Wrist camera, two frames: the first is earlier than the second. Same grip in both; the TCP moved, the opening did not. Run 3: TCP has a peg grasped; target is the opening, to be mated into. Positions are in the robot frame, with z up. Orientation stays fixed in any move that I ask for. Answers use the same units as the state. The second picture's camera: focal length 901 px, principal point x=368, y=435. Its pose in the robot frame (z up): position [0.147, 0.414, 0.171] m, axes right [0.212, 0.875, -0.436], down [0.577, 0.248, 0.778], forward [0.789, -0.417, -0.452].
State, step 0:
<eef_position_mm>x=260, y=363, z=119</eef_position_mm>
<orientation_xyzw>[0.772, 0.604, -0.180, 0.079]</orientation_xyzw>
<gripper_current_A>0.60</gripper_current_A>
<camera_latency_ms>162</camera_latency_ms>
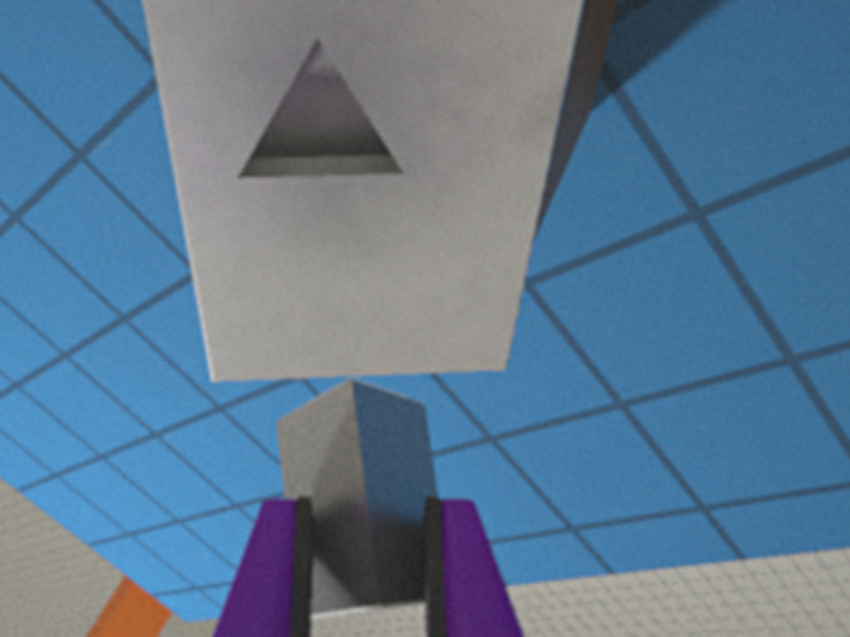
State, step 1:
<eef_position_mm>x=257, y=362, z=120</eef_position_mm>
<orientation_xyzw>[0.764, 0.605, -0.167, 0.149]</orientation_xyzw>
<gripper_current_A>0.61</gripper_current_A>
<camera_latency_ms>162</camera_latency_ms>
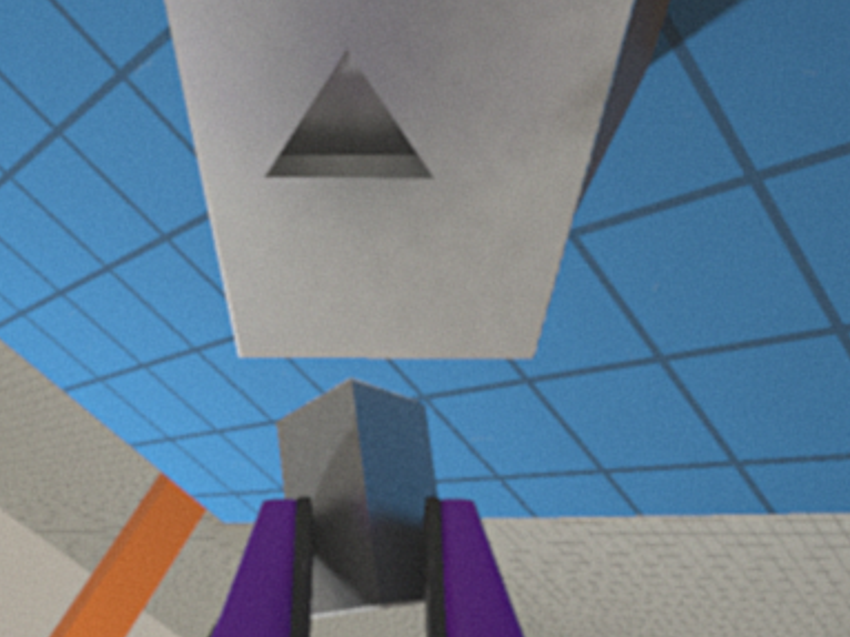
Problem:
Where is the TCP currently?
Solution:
x=257, y=362, z=120
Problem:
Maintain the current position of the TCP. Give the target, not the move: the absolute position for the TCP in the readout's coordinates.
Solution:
x=257, y=362, z=120
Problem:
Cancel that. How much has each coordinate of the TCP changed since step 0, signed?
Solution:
x=-3, y=-1, z=1
